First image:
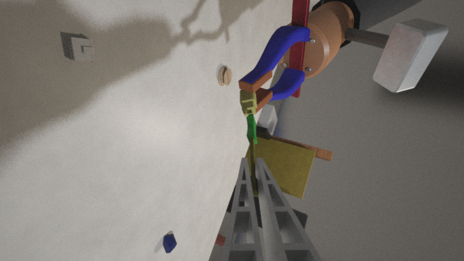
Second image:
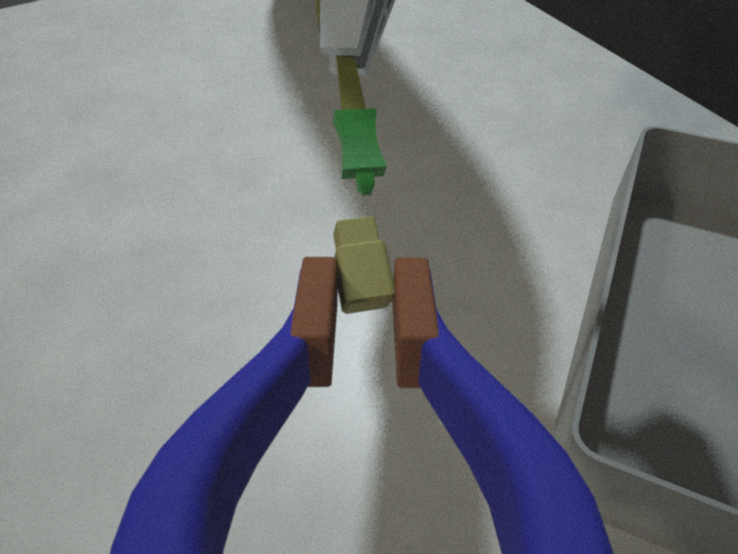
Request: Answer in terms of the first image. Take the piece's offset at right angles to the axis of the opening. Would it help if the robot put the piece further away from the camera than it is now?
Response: Yes
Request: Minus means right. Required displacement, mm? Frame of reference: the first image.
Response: 1.9 mm
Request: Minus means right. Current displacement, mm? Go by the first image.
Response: -1.9 mm
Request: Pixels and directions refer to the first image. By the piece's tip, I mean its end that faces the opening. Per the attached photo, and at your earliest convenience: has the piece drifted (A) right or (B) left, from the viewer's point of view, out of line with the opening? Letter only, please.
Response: A
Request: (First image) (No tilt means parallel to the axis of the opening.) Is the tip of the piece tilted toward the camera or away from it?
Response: away
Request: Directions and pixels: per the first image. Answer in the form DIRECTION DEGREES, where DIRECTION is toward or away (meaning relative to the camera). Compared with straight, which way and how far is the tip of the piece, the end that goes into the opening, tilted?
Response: away 2
